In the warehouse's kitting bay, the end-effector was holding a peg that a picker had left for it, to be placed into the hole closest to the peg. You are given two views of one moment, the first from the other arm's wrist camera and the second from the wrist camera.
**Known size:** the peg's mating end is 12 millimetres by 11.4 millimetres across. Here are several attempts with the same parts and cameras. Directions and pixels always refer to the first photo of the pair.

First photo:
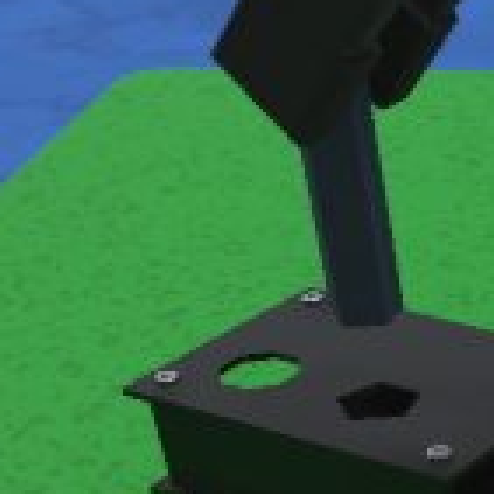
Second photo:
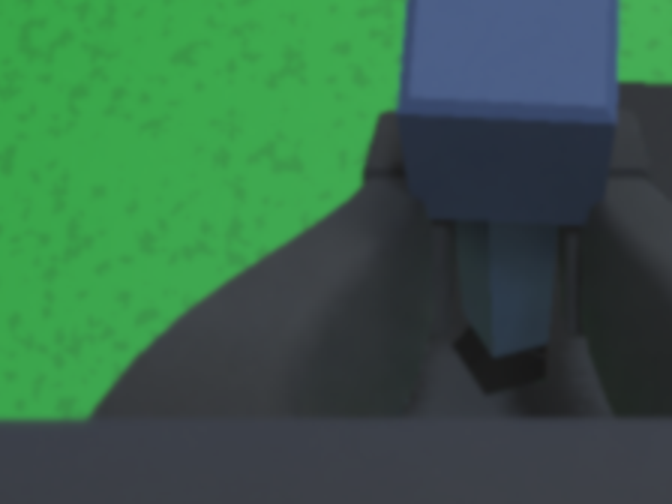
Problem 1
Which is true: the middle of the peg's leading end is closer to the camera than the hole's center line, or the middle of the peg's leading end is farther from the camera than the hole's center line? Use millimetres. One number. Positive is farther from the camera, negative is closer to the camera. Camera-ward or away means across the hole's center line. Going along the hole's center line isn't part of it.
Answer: 0.5
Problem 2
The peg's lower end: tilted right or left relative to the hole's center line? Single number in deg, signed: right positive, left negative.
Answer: 0
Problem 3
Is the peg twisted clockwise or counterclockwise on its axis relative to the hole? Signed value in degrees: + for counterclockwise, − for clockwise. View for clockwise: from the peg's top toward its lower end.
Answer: 0
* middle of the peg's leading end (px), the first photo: [367, 313]
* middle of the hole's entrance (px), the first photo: [378, 401]
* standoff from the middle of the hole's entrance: 16.0 mm

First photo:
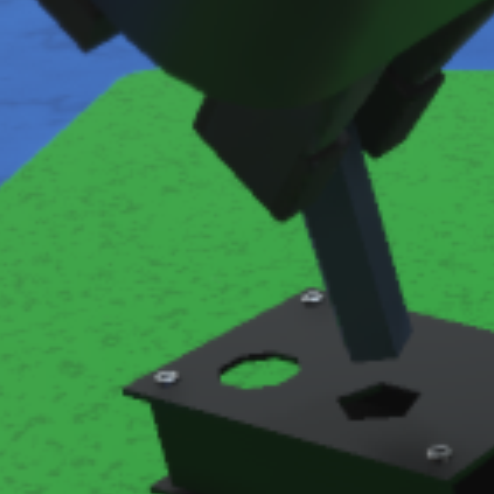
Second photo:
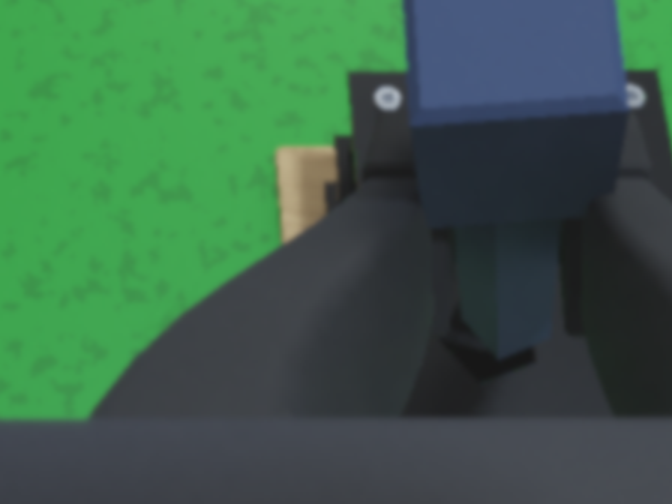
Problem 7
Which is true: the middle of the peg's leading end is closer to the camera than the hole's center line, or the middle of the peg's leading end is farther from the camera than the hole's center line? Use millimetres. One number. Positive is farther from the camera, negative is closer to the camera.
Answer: -1.1
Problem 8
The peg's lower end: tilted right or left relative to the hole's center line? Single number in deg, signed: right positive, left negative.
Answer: 6
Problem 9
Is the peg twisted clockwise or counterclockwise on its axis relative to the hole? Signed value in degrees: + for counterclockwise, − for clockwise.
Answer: -2
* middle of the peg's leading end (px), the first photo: [376, 341]
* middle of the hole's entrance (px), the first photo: [378, 401]
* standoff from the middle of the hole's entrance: 11.6 mm
